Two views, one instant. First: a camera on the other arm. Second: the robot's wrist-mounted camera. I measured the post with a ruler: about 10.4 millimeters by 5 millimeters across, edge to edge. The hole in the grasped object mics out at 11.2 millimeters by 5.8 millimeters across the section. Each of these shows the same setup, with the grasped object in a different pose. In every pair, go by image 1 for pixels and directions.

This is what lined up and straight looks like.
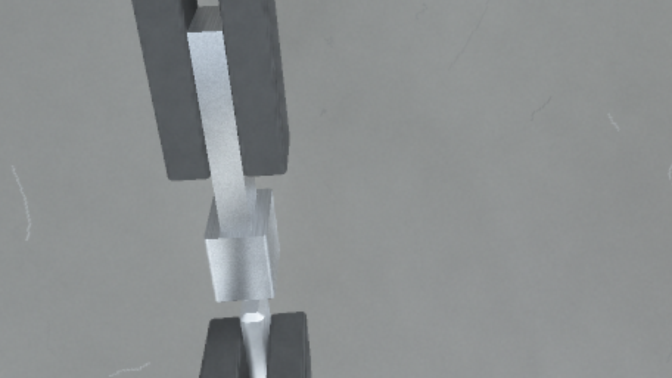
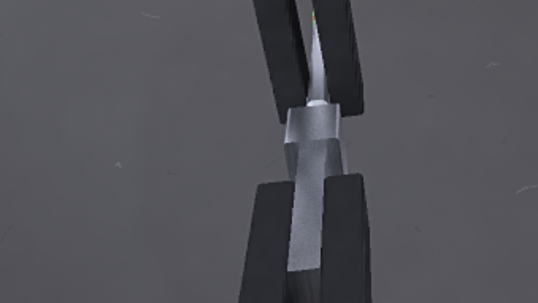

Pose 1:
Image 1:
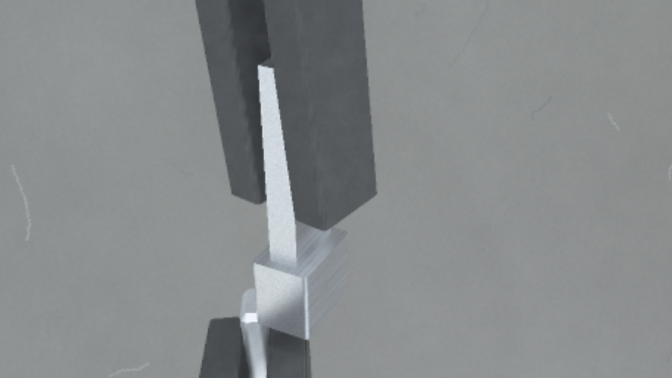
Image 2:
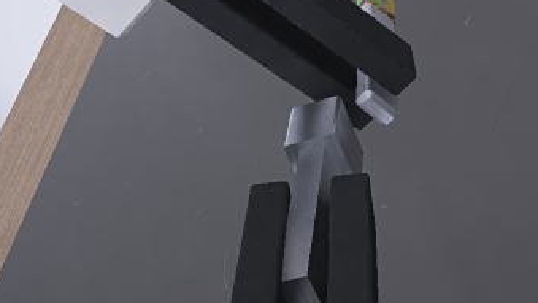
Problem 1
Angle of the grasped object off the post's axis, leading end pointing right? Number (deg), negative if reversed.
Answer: -3
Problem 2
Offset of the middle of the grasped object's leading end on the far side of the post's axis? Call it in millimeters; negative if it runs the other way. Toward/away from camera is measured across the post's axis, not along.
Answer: -6.5
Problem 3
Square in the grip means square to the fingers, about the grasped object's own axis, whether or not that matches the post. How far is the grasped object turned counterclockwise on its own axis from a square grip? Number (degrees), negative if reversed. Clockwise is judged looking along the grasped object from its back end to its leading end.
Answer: 13

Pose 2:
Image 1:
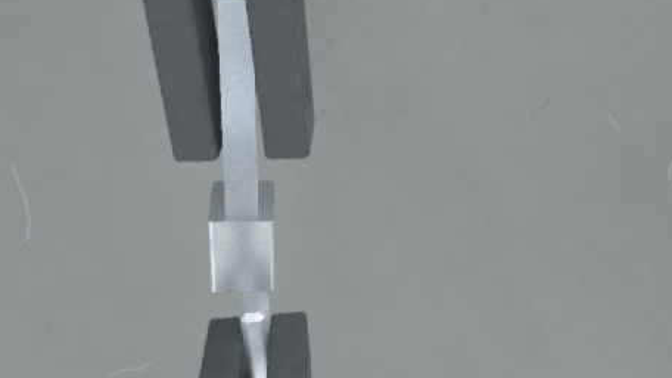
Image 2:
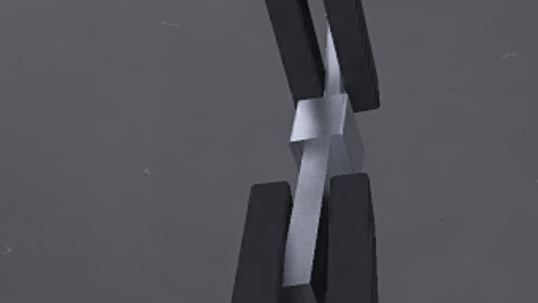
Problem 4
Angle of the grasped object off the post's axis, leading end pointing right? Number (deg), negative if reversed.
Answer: -6
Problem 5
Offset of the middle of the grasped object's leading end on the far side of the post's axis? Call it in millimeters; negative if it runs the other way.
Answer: -4.5
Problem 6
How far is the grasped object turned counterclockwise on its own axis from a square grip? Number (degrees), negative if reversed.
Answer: 8

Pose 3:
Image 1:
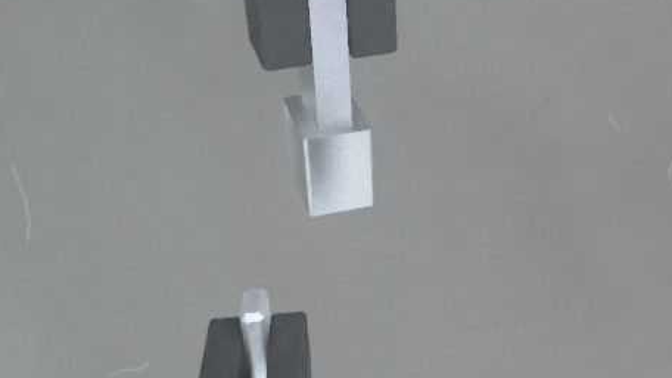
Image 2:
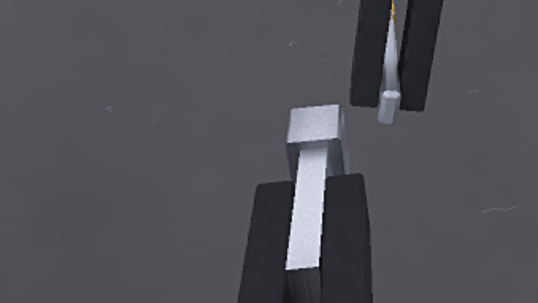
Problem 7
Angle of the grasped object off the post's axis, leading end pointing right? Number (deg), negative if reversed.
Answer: 0
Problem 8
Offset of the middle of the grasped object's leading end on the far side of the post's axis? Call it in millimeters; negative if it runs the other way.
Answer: -9.7
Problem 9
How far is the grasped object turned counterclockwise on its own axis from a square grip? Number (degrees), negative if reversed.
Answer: 0
